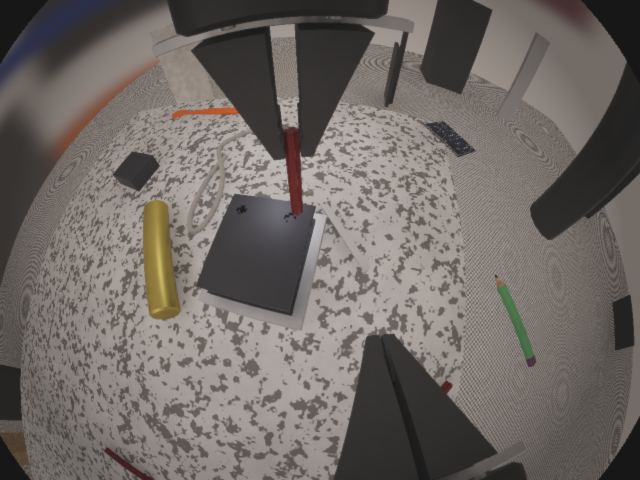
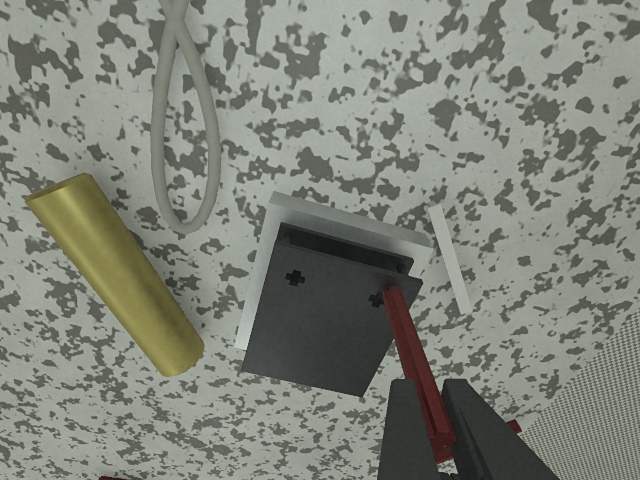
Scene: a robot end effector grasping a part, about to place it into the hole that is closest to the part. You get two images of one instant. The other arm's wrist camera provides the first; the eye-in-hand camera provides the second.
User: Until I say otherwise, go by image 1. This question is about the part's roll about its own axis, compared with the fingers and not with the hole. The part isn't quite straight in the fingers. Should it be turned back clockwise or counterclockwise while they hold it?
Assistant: It should be turned back counterclockwise, 7.5 degrees.
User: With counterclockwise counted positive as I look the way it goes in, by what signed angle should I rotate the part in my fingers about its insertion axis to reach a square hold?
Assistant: 7.5°
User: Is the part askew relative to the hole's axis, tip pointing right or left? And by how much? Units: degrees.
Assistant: 1.1 degrees left
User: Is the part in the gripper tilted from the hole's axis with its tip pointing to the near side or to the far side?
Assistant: near side
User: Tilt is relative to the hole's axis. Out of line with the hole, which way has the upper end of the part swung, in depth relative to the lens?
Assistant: Away from the lens
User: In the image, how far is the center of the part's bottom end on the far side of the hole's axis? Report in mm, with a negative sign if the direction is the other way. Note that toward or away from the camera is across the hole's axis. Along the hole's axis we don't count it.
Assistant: 4.3
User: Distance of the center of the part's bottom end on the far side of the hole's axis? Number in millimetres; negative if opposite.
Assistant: 4.3
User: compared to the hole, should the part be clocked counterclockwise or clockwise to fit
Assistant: clockwise
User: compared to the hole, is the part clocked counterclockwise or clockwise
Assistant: counterclockwise
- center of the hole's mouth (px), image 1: x=290, y=217
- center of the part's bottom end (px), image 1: x=297, y=211
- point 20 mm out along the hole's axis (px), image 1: x=287, y=202
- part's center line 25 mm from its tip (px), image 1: x=295, y=190
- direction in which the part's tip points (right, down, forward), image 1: [-0.01, 0.46, 0.89]
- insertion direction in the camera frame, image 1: [0.00, 0.41, 0.91]
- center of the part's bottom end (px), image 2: x=391, y=293
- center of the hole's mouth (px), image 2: x=378, y=299
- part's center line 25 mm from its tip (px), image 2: x=402, y=326
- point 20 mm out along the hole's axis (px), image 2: x=384, y=327
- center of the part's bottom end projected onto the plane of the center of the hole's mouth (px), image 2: x=391, y=292
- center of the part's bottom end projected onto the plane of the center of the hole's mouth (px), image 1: x=297, y=212
